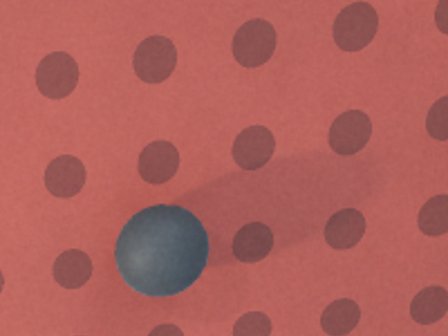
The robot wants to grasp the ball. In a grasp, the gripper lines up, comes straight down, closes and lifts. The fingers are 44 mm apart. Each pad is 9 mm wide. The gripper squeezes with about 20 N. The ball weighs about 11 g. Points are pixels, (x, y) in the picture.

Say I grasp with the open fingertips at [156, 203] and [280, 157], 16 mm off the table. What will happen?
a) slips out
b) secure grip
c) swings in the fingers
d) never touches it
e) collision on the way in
e
